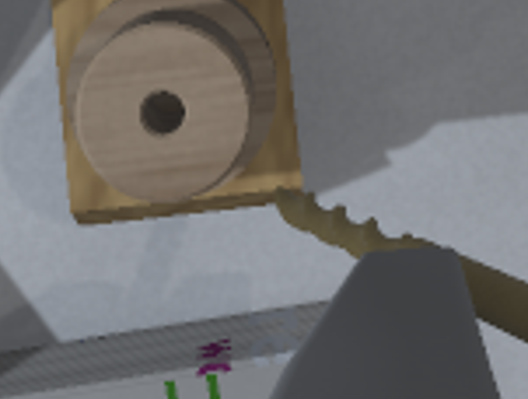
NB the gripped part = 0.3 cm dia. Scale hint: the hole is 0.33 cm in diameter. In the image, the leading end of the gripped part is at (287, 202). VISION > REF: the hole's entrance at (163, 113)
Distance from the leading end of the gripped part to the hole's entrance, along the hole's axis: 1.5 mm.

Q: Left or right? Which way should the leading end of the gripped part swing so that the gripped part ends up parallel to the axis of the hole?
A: Right
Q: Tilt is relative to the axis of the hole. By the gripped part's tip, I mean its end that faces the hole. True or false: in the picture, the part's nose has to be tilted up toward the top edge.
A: True
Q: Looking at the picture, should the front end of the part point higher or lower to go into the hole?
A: higher
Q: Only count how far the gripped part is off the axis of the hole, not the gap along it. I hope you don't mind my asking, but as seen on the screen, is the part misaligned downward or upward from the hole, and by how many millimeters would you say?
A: Downward, 6.7 mm
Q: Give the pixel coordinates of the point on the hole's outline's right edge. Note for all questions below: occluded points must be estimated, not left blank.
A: (184, 113)
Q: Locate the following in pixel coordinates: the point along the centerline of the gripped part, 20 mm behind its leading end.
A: (365, 238)
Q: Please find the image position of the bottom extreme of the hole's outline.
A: (163, 134)
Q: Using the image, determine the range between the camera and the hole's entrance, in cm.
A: 17.6 cm
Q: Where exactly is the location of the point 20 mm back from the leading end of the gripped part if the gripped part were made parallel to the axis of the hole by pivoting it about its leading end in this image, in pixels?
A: (291, 250)
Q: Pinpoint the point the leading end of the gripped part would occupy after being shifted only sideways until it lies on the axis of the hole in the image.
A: (163, 115)
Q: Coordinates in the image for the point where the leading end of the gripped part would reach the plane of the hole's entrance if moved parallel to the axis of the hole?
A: (287, 199)
